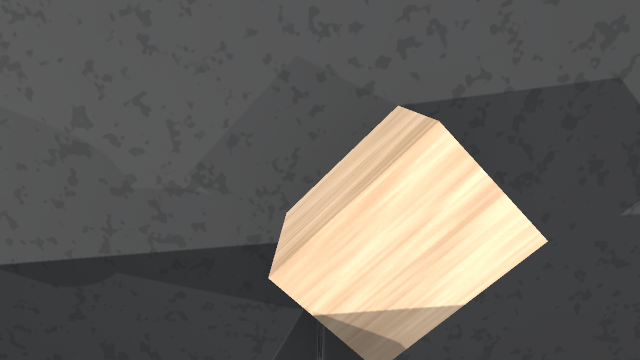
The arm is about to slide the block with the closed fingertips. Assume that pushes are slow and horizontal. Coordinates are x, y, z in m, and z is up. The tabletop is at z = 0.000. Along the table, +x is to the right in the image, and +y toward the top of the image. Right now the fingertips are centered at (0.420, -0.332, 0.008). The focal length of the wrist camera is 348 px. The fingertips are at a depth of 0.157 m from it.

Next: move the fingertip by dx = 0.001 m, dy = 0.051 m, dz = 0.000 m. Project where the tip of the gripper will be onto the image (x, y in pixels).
(322, 210)

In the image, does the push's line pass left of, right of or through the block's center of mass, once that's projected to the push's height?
Left of it

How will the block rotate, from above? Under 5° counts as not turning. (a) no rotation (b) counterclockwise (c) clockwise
c

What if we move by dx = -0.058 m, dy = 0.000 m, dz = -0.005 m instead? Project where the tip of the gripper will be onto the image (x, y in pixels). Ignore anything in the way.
(196, 308)
